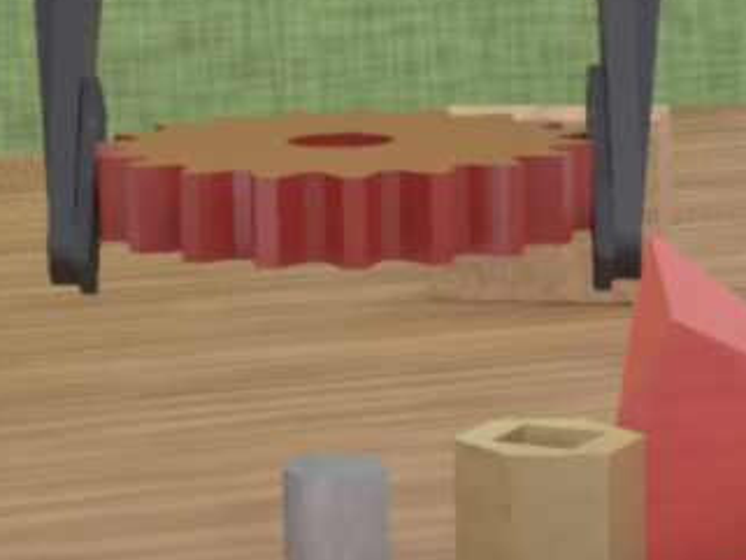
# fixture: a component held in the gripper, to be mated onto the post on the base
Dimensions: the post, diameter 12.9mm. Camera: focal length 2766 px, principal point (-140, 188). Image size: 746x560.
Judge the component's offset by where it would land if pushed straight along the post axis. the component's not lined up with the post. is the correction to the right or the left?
to the left
